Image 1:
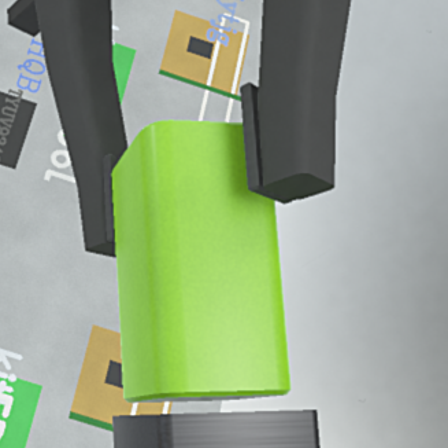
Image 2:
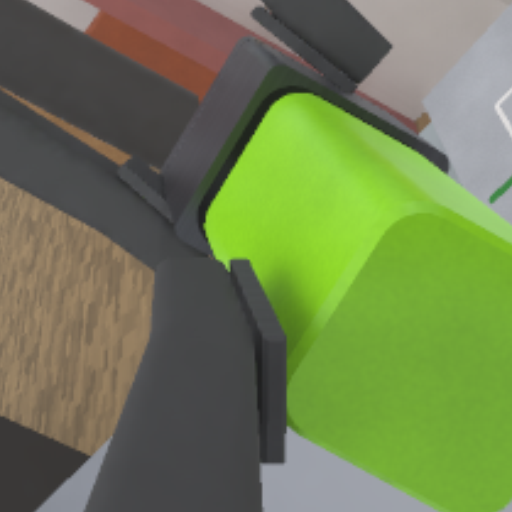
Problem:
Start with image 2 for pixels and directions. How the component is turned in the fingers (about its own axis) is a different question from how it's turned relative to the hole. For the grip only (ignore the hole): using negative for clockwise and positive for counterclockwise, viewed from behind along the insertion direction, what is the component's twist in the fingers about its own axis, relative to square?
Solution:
-30°
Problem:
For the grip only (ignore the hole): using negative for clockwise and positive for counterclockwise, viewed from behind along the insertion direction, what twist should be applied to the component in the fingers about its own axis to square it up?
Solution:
30°
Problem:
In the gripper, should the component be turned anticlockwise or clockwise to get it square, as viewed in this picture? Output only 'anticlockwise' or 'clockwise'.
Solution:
anticlockwise
